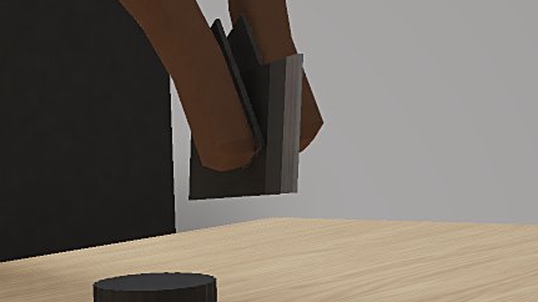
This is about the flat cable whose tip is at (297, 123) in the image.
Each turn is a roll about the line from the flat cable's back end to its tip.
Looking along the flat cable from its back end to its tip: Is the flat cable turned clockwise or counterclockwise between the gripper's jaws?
Counterclockwise
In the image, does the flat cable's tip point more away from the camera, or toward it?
Toward
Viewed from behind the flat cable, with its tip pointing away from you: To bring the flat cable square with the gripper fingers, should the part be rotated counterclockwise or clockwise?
Clockwise
